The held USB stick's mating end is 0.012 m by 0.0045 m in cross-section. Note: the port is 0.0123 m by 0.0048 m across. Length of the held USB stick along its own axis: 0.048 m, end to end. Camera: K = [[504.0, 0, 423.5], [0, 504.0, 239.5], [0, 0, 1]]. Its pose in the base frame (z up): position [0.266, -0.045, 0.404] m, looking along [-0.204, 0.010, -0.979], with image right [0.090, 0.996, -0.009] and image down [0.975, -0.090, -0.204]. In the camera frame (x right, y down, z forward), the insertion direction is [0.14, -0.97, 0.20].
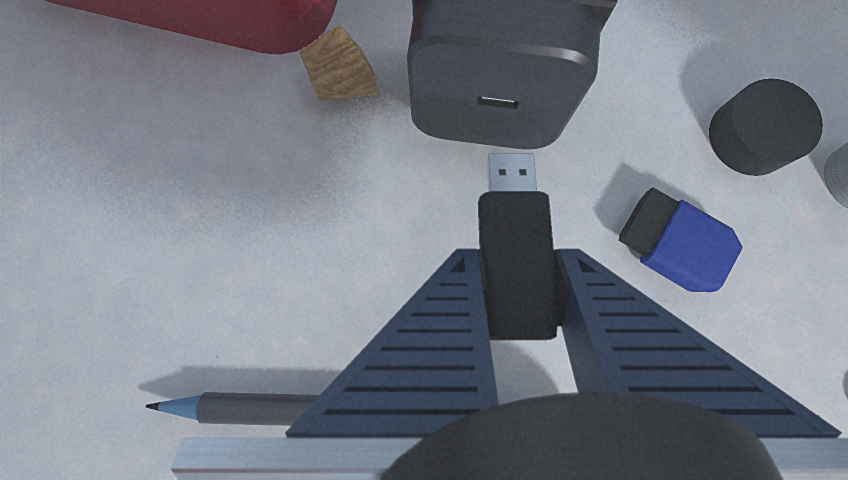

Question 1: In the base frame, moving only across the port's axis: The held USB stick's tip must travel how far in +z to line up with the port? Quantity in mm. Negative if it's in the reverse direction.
-12.2
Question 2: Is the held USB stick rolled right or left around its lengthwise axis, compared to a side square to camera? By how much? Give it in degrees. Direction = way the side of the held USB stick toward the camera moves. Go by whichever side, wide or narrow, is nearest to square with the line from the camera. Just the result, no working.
10.8° right
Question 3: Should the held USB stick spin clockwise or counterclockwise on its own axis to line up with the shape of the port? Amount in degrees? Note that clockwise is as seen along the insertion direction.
0.0°
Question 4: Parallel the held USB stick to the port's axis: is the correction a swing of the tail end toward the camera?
No
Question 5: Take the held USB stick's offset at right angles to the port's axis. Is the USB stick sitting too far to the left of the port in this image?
No
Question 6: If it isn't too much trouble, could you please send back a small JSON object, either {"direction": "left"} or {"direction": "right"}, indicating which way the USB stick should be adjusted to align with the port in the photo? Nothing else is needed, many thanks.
{"direction": "left"}
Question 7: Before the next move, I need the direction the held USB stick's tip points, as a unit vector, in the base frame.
[-0.99, 0.09, -0.13]
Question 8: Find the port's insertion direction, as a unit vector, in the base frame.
[-0.97, 0.23, 0.00]
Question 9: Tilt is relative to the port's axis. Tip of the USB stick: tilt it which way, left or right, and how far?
8.7° to the right
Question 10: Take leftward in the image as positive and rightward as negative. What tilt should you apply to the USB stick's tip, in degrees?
-8.7°
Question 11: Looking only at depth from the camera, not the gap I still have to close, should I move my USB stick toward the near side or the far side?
Toward the far side.
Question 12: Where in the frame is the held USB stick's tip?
[510, 156]
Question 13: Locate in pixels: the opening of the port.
[497, 102]
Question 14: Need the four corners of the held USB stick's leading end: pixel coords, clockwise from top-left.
[488, 152], [534, 152], [530, 160], [486, 160]
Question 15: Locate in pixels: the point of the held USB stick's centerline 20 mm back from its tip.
[514, 227]
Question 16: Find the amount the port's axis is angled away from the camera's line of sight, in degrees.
62.4
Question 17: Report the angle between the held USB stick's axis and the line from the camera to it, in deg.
62.0
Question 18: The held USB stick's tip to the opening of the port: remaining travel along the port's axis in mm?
21.5 mm
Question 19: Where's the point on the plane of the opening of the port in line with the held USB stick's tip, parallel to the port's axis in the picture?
[518, 83]
